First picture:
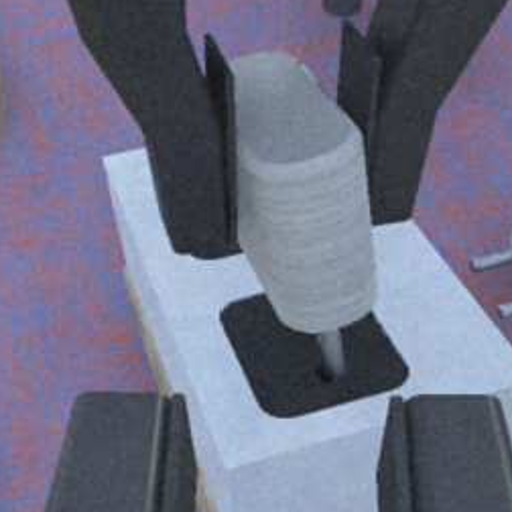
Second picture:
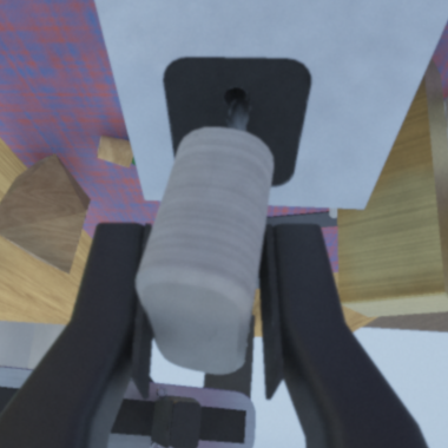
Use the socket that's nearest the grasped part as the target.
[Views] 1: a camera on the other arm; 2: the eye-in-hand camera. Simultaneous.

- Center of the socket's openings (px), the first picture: (310, 342)
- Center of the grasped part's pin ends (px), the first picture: (318, 343)
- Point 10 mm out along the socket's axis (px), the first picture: (308, 303)
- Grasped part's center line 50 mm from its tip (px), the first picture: (276, 110)
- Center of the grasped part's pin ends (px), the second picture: (239, 139)
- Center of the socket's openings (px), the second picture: (235, 132)
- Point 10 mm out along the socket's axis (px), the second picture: (232, 163)
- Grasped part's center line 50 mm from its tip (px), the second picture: (196, 330)
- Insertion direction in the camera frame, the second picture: [0.09, -0.86, 0.50]
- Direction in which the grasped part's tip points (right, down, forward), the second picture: [0.20, -0.83, 0.51]
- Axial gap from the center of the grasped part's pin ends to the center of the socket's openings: 1 mm
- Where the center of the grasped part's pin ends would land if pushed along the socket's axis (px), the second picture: (239, 137)
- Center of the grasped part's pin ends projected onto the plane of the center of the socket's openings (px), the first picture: (318, 345)
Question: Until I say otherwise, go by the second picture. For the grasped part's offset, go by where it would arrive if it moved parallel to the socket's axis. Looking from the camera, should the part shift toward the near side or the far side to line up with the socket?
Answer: Near side
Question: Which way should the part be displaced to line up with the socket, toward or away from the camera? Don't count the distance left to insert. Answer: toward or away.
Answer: toward
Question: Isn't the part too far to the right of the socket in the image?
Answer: Yes
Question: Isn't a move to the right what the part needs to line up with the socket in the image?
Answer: No
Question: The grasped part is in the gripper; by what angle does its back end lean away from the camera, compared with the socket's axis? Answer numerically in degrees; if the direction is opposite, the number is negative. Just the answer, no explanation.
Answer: -1
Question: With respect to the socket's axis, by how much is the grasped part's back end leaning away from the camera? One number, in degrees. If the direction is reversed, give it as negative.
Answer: -1
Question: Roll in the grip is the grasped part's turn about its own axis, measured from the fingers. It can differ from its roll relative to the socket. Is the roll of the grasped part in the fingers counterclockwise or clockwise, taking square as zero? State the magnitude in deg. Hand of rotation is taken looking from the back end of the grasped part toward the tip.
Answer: Counterclockwise, 2 degrees
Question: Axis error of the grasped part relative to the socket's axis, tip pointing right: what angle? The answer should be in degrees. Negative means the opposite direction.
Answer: 6
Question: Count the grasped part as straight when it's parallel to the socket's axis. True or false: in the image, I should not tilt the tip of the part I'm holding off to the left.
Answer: False
